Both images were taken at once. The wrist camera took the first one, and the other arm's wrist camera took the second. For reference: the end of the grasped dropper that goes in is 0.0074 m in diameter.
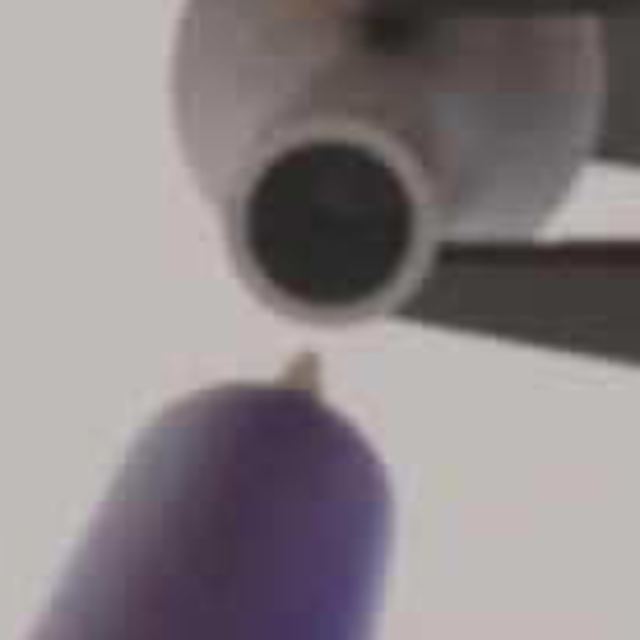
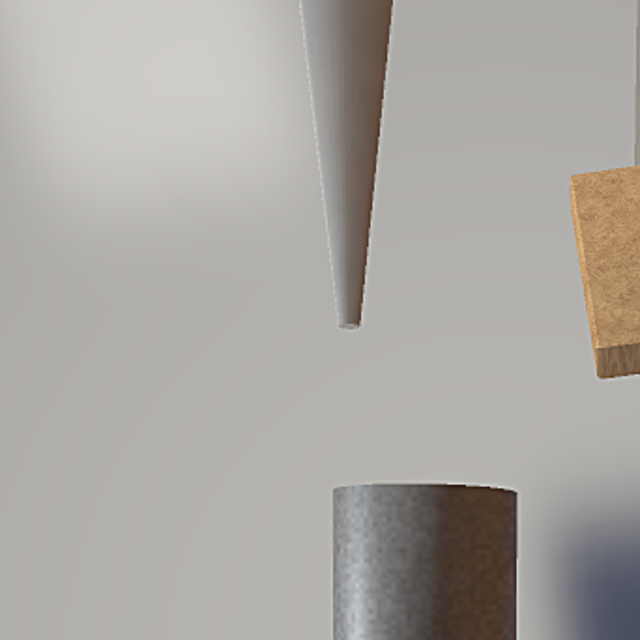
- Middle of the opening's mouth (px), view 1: (329, 224)
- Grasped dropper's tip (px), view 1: (308, 361)
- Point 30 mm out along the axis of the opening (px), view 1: (279, 350)
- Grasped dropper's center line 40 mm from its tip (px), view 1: (219, 613)
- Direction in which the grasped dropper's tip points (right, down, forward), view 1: [0.09, -0.27, 0.96]
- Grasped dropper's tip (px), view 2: (349, 326)
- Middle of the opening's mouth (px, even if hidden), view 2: (425, 492)
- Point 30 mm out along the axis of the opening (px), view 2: (427, 42)
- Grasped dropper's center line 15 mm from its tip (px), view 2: (347, 101)
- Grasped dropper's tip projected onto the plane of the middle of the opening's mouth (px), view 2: (349, 492)
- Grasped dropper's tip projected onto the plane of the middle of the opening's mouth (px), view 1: (325, 313)
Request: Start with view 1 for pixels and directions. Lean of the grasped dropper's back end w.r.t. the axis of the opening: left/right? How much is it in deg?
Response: Left, 0.2°
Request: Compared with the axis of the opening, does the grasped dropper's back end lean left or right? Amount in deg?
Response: Left, 0.2°
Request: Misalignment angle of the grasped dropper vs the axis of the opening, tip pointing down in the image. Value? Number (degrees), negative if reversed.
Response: -0.6
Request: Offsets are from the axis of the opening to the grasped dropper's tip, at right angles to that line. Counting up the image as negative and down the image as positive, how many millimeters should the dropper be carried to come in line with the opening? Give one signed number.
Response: -5.4 mm
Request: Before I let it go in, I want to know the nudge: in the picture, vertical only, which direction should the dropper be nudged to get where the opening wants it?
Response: Up
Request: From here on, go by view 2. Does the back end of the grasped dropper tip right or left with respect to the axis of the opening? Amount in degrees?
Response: Left, 0.6°
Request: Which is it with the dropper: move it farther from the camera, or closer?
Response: Move it closer to the camera, 1.2 mm.
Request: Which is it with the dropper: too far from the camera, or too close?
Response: Too far from the camera, 1.2 mm.
